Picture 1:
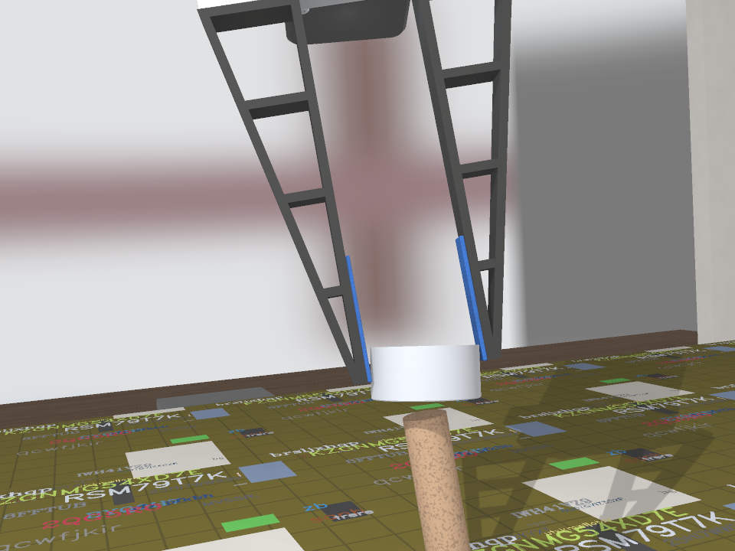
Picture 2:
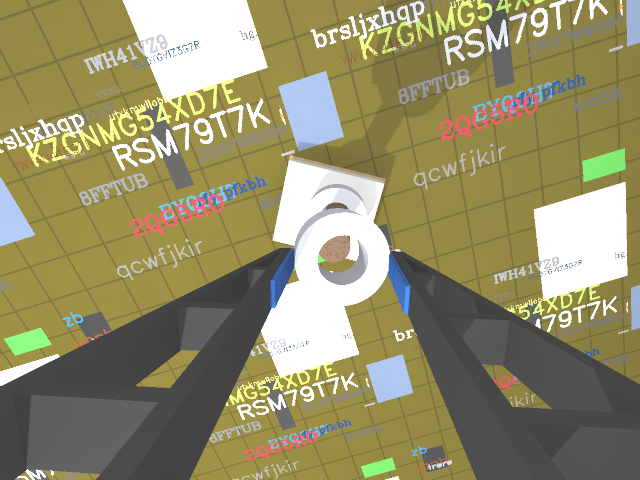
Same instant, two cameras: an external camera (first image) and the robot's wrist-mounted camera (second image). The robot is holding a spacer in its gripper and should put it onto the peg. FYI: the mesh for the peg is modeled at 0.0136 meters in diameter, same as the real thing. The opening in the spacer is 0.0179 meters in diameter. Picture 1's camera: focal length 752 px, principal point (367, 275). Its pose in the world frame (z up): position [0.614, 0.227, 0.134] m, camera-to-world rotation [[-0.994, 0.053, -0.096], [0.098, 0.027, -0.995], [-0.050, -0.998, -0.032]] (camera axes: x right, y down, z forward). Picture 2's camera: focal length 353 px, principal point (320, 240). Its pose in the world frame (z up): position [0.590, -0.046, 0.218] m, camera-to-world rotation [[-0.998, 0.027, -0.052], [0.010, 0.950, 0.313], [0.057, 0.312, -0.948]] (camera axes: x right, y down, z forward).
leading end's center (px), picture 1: (425, 398)
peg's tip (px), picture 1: (424, 415)
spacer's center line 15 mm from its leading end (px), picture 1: (424, 348)
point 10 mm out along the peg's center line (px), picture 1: (418, 382)
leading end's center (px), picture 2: (336, 250)
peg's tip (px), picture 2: (333, 246)
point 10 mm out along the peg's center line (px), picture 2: (332, 254)
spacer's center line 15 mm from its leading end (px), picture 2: (342, 259)
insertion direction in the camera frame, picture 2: [0.06, -0.28, 0.96]
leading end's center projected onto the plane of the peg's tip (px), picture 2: (336, 246)
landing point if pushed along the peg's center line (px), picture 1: (428, 414)
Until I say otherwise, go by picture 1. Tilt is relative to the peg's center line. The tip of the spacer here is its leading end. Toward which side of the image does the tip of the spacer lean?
Left
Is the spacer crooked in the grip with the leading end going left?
yes
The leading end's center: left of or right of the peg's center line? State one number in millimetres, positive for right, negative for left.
1.3
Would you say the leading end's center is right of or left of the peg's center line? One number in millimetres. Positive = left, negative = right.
-1.3
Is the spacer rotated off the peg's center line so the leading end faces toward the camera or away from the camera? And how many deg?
toward, 6.9°
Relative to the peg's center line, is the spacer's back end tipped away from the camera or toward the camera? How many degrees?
away, 6.9°
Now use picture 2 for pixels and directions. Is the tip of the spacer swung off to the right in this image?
No.
